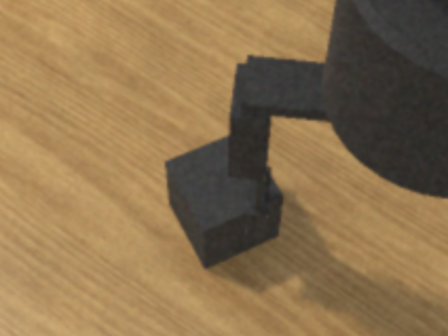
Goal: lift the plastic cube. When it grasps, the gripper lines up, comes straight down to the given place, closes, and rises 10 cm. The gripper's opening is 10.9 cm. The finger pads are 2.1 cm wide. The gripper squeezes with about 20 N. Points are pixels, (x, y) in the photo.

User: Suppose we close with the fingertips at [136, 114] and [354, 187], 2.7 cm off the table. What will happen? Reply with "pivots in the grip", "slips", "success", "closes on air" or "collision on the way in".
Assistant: slips
